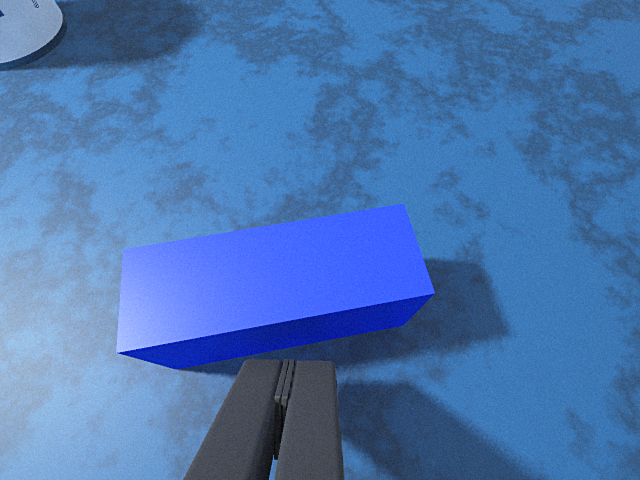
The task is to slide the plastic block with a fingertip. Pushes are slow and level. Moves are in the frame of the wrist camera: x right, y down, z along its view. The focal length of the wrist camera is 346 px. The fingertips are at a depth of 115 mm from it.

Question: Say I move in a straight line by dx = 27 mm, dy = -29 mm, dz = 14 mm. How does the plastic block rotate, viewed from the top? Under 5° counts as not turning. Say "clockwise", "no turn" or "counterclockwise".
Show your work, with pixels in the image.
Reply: The push goes from (289, 384) to (364, 290).
In the image, it goes mostly up.
The center of mass is at (281, 292). Projected to the push's height, it's at (279, 286).
The push's line passes right of the center of mass.
Pushing up, right of the center of mass, turns it counterclockwise.
Answer: counterclockwise

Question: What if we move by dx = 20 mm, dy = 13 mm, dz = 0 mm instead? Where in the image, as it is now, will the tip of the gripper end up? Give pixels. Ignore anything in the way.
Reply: (349, 423)

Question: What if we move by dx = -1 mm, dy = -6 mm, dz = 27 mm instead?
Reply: (292, 342)

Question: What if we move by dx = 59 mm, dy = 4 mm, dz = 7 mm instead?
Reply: (457, 388)

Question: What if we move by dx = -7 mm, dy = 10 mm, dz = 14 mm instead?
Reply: (273, 396)

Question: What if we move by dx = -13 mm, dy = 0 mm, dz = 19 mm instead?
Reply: (260, 364)

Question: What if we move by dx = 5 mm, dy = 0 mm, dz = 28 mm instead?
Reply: (307, 355)

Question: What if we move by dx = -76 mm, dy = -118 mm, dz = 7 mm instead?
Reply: (76, 42)
